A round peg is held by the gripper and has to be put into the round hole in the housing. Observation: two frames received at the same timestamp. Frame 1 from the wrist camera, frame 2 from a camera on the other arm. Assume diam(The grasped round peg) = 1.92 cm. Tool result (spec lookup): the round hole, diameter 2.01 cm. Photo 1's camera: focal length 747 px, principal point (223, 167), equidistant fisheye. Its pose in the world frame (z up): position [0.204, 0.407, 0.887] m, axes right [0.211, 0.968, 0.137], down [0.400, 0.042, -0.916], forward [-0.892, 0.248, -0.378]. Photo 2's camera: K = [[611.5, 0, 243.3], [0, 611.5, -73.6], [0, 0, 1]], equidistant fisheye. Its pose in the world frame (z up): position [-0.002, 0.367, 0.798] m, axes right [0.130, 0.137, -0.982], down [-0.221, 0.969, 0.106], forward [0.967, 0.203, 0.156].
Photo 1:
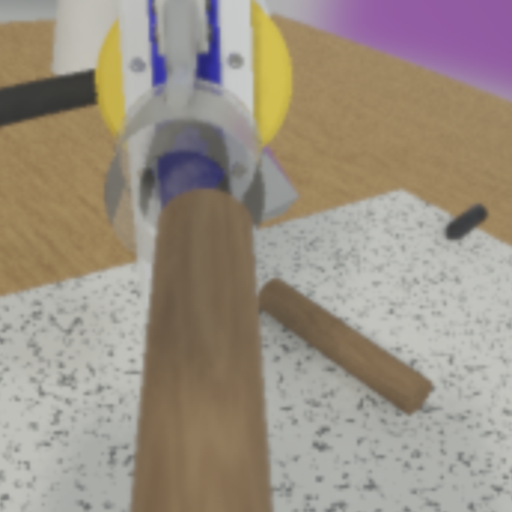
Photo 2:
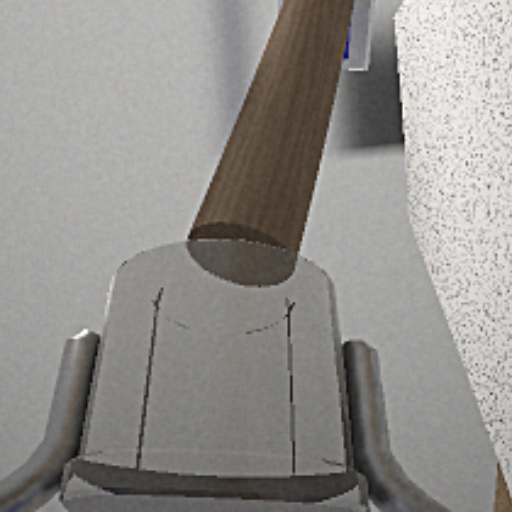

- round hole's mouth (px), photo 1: (184, 198)
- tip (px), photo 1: (204, 229)
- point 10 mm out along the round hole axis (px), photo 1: (182, 215)
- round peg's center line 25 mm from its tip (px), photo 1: (203, 315)
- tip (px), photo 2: (239, 256)
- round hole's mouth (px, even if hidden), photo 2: (223, 301)
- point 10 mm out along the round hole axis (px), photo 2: (225, 251)
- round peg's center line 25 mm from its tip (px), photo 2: (272, 158)
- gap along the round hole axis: 11.9 mm
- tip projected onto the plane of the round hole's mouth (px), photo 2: (238, 314)
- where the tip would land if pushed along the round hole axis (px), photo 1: (205, 208)

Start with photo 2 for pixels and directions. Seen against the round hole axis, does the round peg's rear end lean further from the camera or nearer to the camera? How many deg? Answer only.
nearer, 1.1 deg

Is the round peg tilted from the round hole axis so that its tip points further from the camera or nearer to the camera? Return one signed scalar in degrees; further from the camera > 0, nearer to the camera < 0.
1.1

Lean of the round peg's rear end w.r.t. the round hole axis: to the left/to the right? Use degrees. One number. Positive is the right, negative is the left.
13.9

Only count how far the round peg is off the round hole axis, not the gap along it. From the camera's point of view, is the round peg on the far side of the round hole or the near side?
The far side

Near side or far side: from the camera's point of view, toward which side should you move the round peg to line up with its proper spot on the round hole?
Near side
